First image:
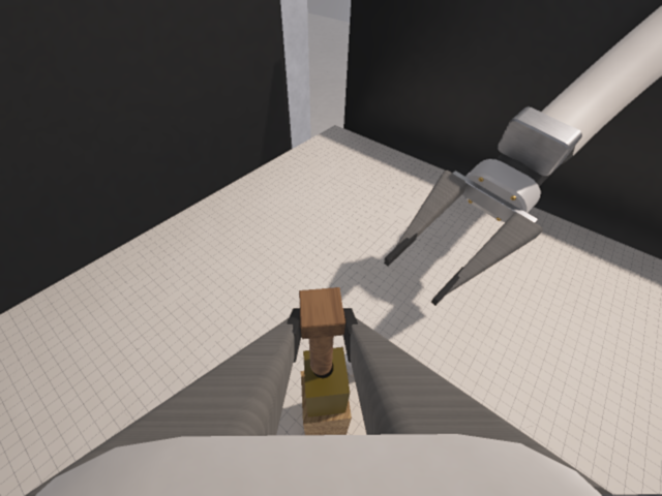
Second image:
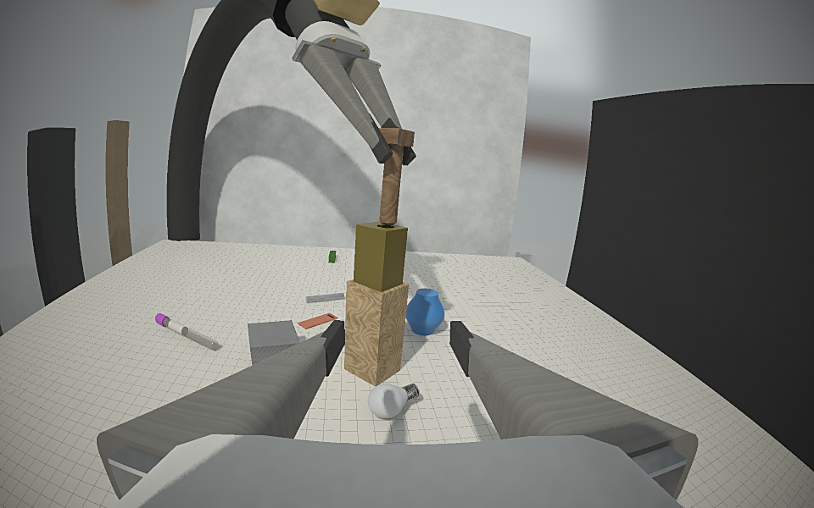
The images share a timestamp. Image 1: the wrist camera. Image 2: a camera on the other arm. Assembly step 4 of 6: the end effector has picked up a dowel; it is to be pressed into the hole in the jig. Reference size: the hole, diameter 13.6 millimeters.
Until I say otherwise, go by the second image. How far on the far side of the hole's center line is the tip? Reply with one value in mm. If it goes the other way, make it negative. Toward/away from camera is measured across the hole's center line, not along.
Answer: 0
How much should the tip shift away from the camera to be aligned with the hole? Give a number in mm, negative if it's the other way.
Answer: 0
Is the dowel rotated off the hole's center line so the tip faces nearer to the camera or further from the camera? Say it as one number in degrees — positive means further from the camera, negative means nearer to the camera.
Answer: 0
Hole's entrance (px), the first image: [323, 367]
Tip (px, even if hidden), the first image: [321, 365]
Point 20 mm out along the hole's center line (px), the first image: [323, 354]
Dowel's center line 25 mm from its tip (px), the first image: [321, 348]
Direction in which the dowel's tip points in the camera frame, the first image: [-0.02, 0.66, 0.75]
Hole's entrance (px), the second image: [385, 226]
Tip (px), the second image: [387, 223]
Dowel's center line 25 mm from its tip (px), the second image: [390, 191]
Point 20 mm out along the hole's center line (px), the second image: [388, 200]
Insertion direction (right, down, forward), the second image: [-0.09, 0.96, 0.26]
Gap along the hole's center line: 2 mm
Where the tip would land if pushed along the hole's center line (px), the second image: [387, 226]
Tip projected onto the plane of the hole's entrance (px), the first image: [321, 366]
